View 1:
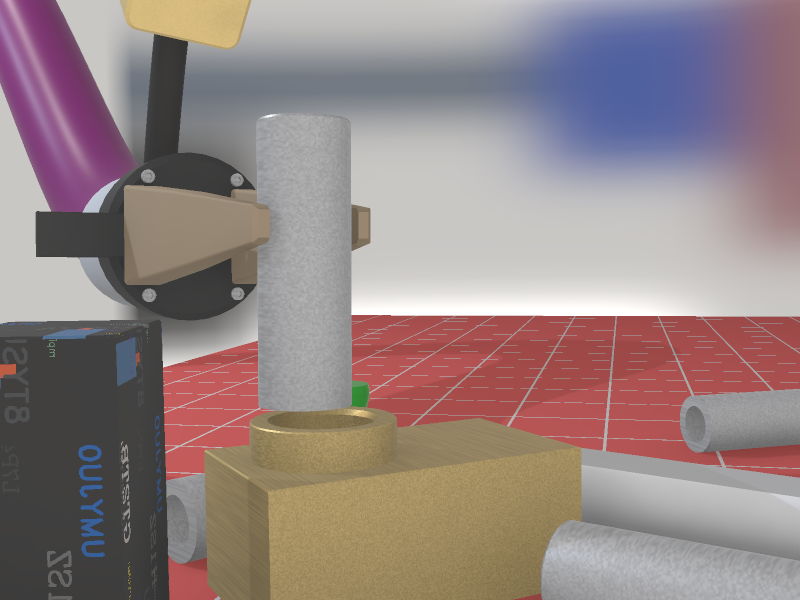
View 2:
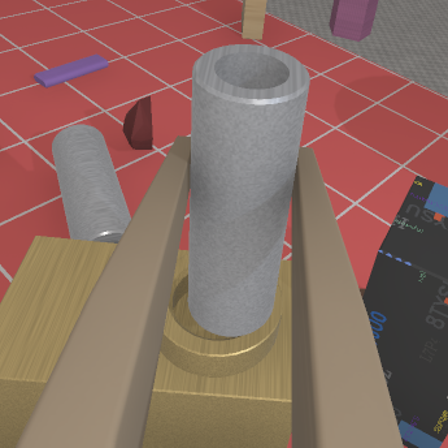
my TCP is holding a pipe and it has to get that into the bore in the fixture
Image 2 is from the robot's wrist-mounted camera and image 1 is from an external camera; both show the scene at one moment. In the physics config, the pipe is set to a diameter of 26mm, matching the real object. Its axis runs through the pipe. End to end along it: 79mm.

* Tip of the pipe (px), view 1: (305, 404)
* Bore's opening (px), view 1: (323, 418)
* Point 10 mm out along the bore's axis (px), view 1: (322, 382)
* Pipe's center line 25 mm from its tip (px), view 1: (305, 314)
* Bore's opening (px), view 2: (218, 296)
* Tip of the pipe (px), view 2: (231, 298)
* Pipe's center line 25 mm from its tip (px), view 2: (236, 241)
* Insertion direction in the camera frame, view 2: [-0.13, 0.82, 0.56]
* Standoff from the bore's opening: 3.8 mm
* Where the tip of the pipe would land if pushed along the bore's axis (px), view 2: (230, 306)
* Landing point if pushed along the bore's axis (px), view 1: (305, 417)
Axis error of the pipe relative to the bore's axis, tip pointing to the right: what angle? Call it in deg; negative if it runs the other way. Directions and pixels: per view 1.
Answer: -1
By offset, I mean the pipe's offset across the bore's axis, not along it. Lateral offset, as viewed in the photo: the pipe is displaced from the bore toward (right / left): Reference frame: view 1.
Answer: Left
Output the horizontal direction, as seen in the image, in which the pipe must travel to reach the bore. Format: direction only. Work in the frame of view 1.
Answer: right
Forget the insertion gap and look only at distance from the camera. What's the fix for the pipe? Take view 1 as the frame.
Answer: Move it toward the camera.
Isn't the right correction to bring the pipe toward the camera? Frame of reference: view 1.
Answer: Yes
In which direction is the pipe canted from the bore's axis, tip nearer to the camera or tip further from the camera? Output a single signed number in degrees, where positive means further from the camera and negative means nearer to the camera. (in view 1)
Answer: -1
